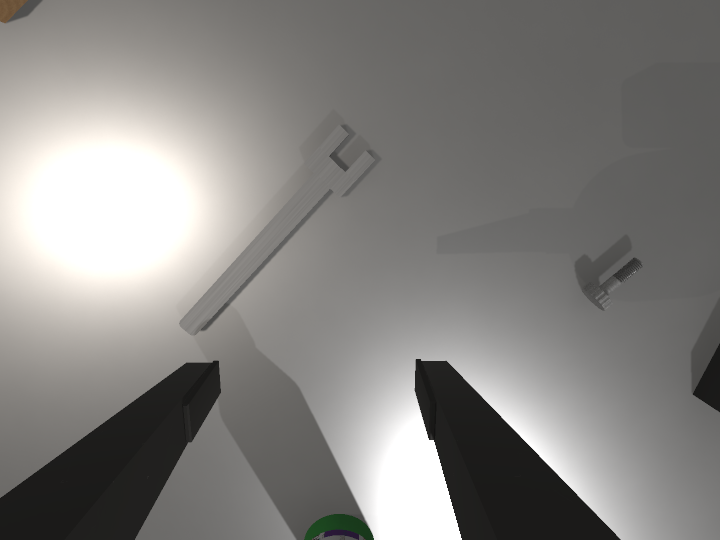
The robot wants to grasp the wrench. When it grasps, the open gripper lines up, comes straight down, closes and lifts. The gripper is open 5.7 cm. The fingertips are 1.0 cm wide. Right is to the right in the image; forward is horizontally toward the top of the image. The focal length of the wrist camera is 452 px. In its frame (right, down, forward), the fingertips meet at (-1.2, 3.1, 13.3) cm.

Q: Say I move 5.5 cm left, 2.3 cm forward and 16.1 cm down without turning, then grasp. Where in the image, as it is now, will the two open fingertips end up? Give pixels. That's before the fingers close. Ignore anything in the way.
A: (202, 228) and (293, 228)

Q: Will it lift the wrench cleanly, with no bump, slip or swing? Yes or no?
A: No
